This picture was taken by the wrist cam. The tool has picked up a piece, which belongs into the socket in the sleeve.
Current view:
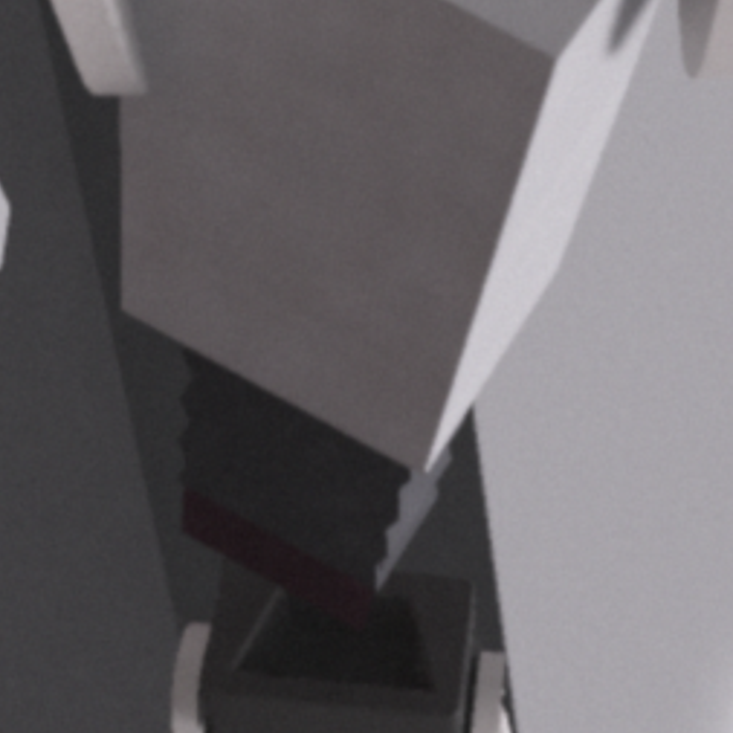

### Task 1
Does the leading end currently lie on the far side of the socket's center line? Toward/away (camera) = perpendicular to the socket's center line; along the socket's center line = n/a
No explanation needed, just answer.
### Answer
Yes
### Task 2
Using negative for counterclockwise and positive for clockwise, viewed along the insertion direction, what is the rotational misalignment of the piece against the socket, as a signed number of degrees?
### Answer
+21°
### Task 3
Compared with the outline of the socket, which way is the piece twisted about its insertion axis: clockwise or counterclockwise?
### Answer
It's twisted clockwise.
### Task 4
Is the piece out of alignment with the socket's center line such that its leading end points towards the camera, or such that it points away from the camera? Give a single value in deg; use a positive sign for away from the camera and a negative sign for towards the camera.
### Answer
2
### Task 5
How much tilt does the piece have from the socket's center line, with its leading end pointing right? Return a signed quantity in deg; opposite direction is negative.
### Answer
-10
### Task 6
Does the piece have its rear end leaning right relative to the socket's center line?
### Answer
Yes
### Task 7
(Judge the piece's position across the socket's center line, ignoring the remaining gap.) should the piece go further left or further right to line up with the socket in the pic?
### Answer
further right
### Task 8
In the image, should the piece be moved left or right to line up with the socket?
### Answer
Right
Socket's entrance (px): (339, 634)
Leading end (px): (297, 546)
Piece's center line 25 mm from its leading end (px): (321, 423)
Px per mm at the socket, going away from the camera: 7.0
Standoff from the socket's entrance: 14 mm
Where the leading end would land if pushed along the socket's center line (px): (305, 602)
